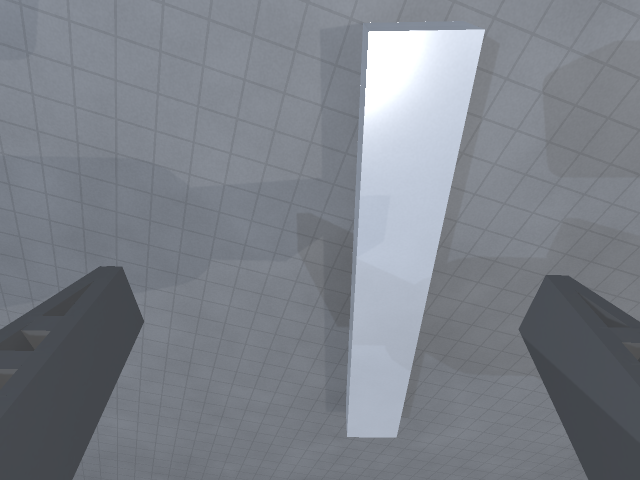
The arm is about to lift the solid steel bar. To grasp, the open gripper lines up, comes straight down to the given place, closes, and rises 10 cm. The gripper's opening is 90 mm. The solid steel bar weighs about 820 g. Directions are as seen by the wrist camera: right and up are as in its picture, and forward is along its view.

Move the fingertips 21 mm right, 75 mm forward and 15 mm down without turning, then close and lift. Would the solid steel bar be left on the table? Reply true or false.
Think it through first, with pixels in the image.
Open fingertips: (270, 304) and (480, 308)
Their height above the table: 11 mm
Way in: clear.
The fingers overlap it by 7 mm from their tips.
Width at the pads: 28 mm
Once gripped, the pads press on it head-on.
Weight: about 820 g
Center of mass: (385, 299), 2 mm horizontally from the middle of where it's gripped
The pads can hold that.
Answer: false

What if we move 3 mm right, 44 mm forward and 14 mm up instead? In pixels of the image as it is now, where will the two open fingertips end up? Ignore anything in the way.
(207, 237) and (468, 242)

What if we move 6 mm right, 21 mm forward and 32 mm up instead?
(193, 170) and (511, 176)

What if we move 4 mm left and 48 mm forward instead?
(192, 275) and (443, 280)
